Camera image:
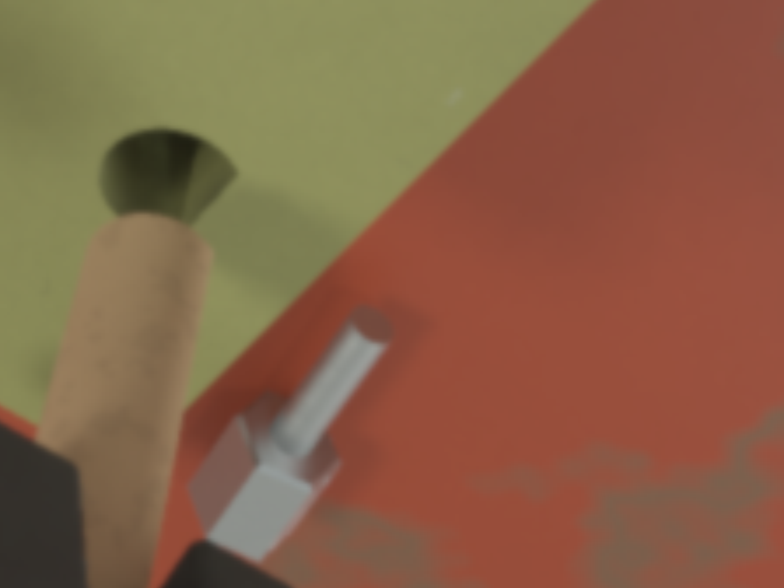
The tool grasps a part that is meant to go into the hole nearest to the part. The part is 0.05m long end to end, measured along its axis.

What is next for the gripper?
It's lined up and straight, so push it straight in.

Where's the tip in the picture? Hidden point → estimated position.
x=153, y=260

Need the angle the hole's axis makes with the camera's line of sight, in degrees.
42

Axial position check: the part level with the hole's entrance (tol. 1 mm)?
no

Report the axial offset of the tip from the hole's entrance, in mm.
7.1

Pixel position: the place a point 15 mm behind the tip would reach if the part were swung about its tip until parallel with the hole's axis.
x=111, y=446

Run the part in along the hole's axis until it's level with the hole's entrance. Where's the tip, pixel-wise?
x=170, y=185

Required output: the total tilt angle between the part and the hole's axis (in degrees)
0
